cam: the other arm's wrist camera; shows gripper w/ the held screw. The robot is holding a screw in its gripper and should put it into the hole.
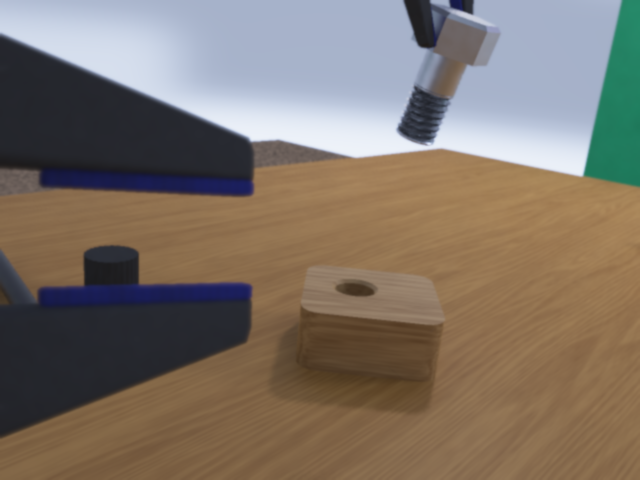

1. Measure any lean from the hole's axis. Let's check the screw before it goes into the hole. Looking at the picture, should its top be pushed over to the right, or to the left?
Left
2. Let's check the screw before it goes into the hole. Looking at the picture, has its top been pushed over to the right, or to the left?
Right
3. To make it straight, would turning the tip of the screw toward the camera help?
Yes
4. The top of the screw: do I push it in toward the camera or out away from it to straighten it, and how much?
Out away from the camera, 9 degrees
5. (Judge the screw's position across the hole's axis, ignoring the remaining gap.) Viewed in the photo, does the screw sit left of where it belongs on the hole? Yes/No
No
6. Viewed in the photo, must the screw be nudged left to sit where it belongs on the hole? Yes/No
Yes
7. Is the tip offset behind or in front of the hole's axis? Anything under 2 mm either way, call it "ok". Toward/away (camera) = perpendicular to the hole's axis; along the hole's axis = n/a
In front
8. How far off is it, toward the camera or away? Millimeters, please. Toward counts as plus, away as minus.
+8.6 mm
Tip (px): (414, 137)
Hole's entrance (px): (355, 287)
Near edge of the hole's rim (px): (353, 294)
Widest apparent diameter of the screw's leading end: 38 px
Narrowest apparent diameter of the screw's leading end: 10 px
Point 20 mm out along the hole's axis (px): (359, 251)
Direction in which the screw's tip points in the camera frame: [-0.30, 0.84, 0.45]
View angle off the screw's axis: 75°
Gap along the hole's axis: 83.0 mm
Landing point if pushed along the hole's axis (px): (392, 298)
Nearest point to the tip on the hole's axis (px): (373, 130)
